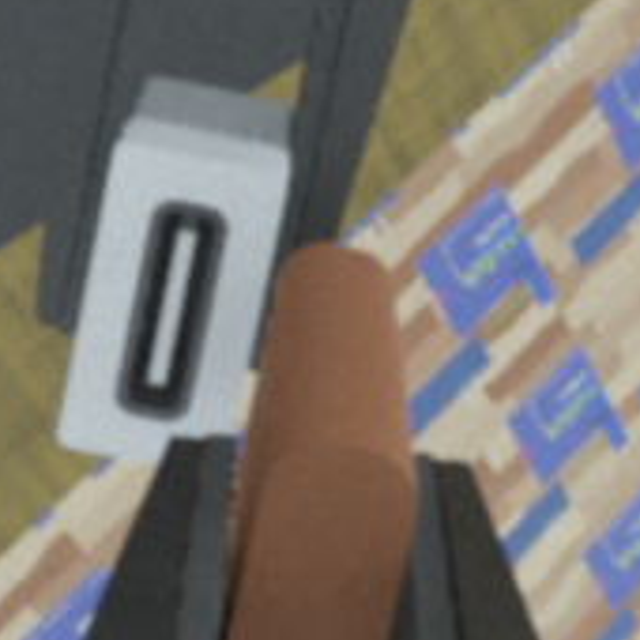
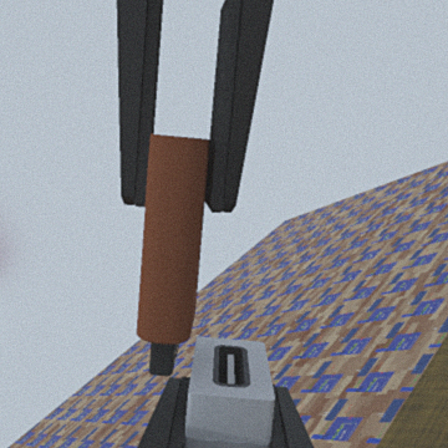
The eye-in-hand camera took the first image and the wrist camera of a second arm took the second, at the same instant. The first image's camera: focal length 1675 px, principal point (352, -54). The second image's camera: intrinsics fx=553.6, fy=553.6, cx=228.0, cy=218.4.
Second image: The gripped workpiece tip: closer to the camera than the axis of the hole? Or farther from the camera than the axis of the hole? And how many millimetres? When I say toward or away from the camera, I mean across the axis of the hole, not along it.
Farther, 0.5 mm
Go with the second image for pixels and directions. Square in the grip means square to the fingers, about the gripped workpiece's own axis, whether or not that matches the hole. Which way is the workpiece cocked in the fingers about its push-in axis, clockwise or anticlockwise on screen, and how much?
clockwise, 7°
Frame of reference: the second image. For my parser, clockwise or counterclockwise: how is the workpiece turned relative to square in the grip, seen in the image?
clockwise
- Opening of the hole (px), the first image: (170, 312)
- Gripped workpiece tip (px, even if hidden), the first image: (315, 344)
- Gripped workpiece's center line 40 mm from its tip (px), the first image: (312, 590)
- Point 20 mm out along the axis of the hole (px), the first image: (146, 411)
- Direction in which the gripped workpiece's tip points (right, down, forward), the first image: [-0.02, -0.17, 0.99]
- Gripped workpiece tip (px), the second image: (165, 357)
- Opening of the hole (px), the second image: (231, 364)
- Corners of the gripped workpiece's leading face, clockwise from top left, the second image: (160, 340), (180, 342), (171, 377), (148, 375)
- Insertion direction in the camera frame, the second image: [-0.09, 0.99, 0.13]
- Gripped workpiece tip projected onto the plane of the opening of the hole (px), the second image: (165, 358)
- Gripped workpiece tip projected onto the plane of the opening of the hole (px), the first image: (315, 344)
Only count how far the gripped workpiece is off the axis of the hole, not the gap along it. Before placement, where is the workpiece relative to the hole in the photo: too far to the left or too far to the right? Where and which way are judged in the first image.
It's too far to the right.
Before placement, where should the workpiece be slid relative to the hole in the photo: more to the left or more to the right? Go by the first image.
It should be slid more to the left.
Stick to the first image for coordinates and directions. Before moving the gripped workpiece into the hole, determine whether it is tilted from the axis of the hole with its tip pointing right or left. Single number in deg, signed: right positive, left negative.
0
